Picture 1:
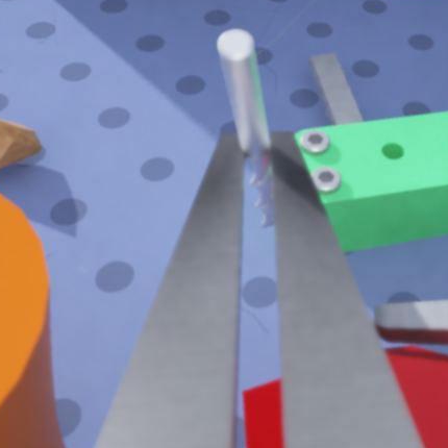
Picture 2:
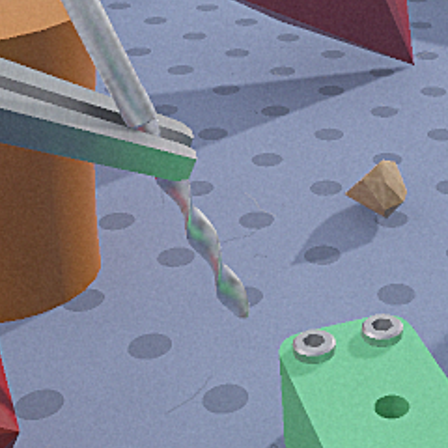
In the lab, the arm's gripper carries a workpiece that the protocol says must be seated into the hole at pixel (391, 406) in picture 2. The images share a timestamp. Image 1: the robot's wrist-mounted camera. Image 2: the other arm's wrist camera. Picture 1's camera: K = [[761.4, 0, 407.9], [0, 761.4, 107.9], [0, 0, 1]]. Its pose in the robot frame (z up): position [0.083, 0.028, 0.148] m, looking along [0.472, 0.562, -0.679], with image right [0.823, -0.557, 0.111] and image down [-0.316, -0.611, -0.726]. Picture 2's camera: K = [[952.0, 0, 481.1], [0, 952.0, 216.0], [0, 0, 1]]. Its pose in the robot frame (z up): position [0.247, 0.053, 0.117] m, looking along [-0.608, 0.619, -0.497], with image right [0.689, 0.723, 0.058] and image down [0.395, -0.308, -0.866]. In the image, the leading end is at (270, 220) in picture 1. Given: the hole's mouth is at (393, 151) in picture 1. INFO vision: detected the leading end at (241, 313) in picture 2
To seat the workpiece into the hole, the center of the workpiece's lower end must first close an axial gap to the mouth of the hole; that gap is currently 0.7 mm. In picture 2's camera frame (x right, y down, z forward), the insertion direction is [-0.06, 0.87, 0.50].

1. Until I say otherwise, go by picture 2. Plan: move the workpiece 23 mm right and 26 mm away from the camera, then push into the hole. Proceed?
Not yet. That move goes the wrong way. Swing the workpiece's tail end 18.7° right, pivoting on its leading end. Move the workpiece 23 mm right and 26 mm towards the camera. Then guide it straight in.
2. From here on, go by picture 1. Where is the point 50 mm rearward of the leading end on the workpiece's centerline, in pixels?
(248, 108)
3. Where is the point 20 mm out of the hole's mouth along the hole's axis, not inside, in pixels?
(402, 87)
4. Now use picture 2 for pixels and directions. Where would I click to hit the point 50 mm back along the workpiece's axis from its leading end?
(103, 46)
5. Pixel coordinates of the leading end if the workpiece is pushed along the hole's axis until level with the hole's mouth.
(241, 316)
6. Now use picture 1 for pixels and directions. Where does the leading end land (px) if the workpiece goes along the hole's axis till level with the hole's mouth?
(270, 222)
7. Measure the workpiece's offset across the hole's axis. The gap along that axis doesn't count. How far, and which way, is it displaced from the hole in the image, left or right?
26 mm left
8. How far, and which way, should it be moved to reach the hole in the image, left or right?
26 mm right
